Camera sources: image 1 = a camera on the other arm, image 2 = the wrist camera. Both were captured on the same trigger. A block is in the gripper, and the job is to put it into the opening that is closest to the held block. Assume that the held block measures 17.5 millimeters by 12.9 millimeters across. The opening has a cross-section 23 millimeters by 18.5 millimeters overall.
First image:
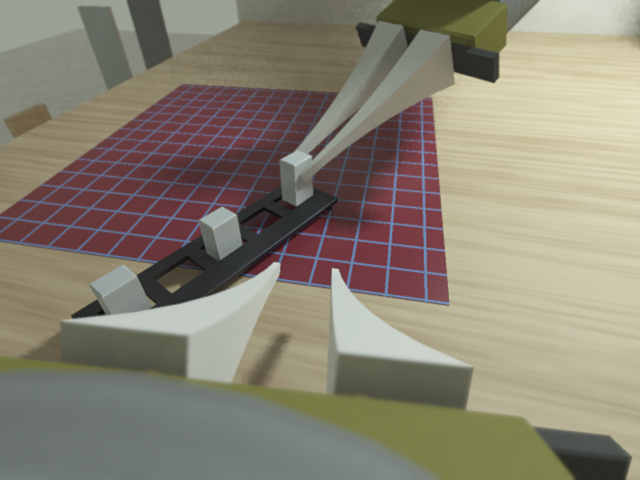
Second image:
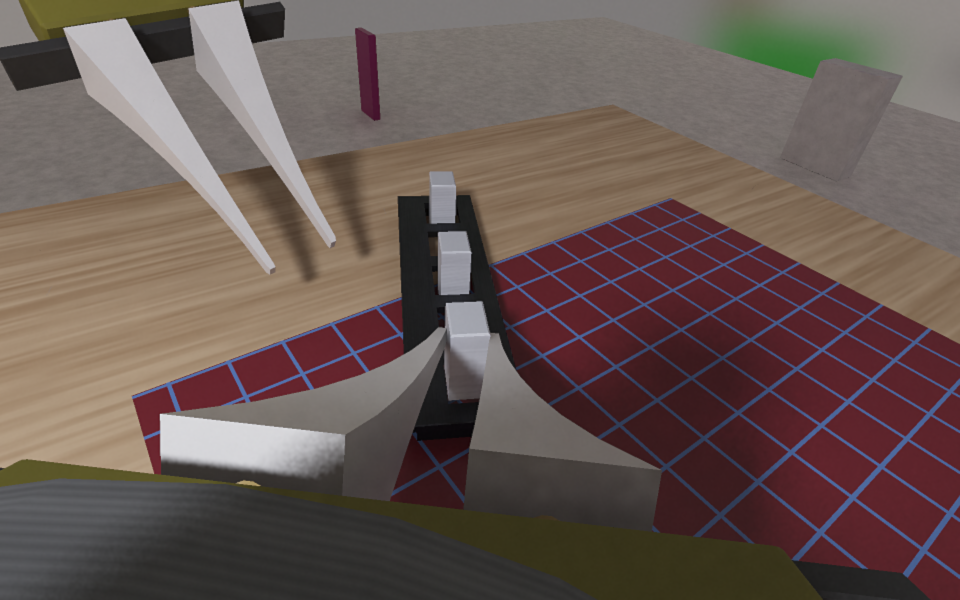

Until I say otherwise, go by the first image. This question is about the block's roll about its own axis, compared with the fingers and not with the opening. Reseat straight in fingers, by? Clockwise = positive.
+13°

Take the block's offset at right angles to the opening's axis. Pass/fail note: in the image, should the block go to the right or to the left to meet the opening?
To the left

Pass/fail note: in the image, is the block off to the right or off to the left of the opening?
Off to the right

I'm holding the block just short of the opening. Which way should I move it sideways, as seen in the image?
Left.
